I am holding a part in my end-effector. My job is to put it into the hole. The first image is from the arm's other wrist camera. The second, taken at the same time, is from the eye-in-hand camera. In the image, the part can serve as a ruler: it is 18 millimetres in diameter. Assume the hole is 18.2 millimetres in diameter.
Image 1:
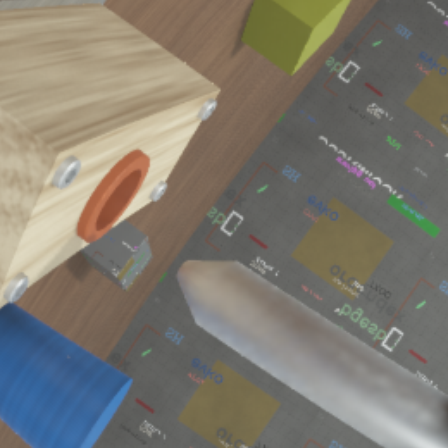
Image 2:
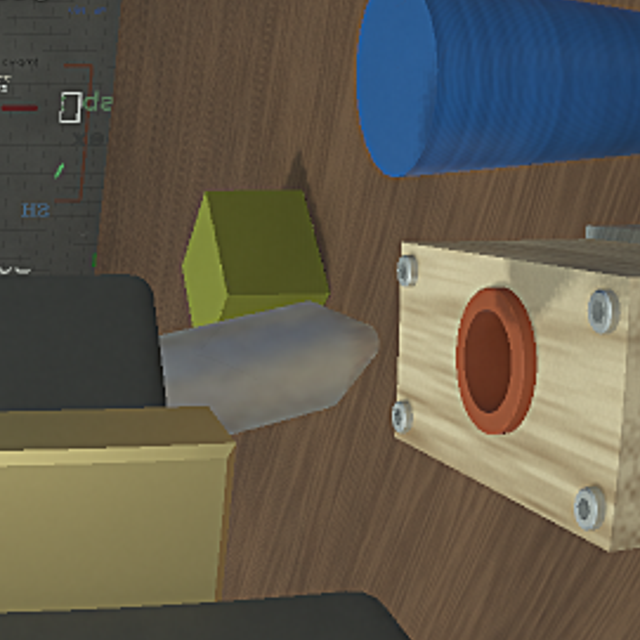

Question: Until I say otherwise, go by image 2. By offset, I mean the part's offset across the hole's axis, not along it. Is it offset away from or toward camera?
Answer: Toward
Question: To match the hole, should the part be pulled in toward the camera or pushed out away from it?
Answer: Pushed out
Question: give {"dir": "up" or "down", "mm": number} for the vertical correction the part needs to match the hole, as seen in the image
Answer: {"dir": "down", "mm": 4.5}
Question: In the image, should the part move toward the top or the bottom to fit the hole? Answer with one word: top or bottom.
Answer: bottom
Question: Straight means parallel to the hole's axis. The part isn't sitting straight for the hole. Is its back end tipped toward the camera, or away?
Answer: Toward
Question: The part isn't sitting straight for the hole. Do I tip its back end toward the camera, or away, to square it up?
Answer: Away
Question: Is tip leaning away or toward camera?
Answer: away
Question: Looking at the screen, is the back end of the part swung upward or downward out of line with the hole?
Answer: downward
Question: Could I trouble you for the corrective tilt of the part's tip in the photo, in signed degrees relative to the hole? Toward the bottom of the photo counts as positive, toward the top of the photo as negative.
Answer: +11°
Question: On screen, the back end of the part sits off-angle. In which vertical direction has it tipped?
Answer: Down
